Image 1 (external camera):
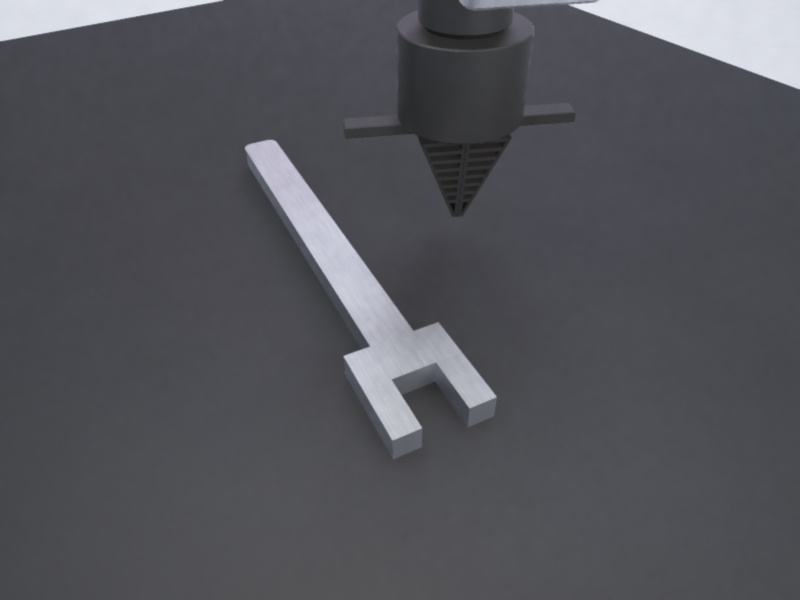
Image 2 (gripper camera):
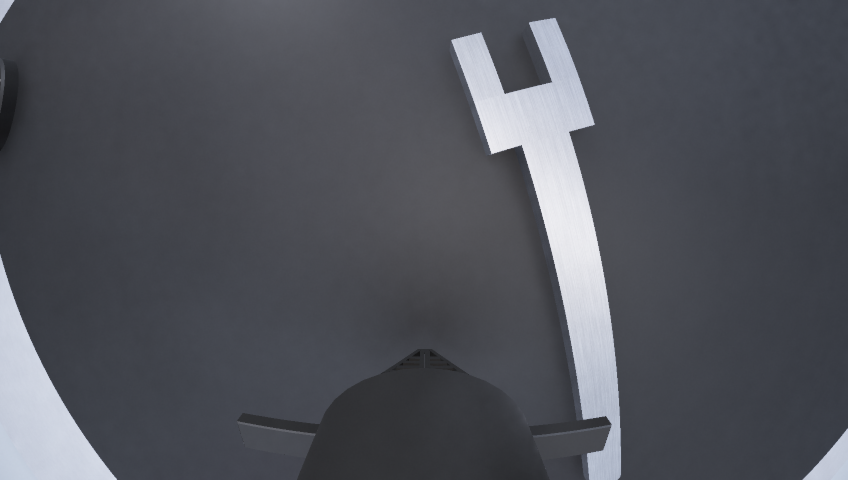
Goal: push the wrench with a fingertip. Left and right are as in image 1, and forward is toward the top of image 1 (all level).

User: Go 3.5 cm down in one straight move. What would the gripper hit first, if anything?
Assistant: The table
